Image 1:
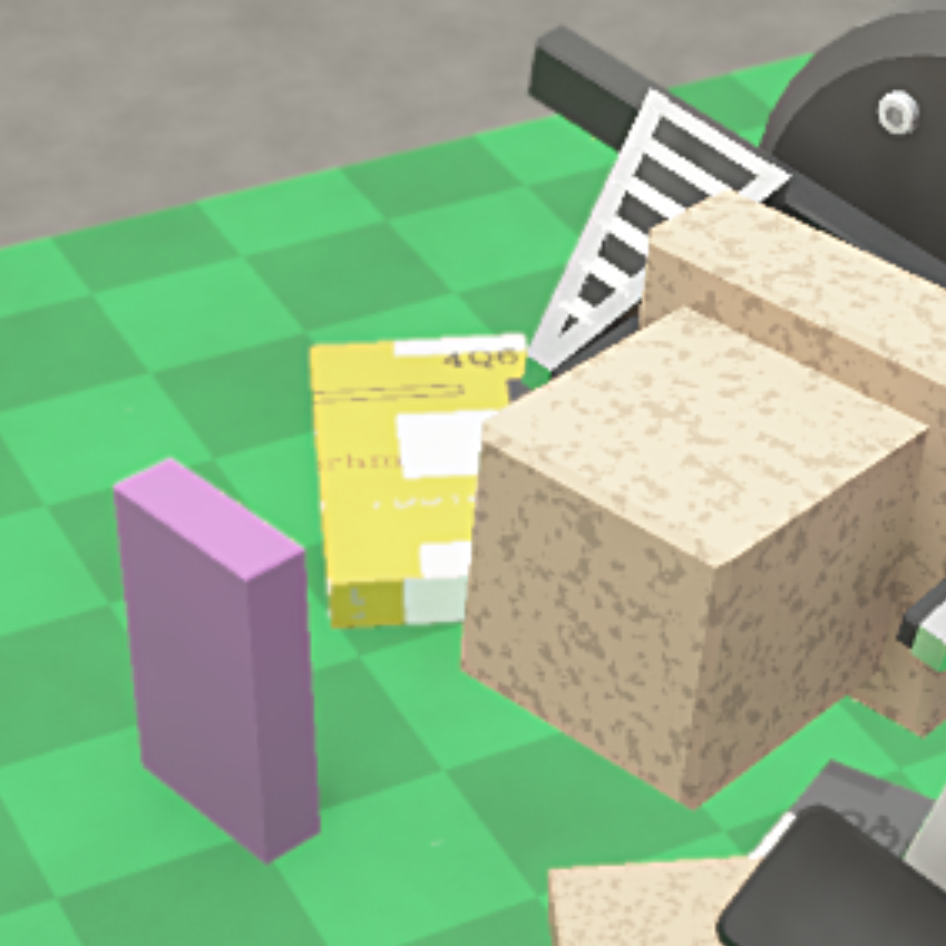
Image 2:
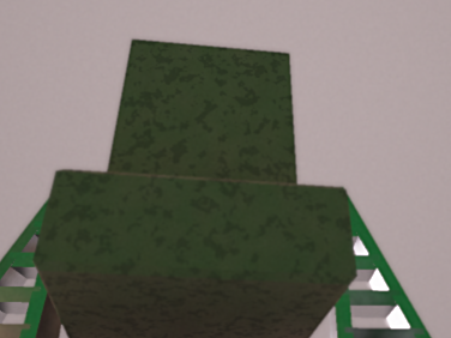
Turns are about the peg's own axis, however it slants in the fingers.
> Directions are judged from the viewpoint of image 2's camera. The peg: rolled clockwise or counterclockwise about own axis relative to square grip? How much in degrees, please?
Clockwise, 9°
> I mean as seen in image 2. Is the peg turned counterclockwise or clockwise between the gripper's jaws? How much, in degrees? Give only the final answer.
Clockwise, 9°
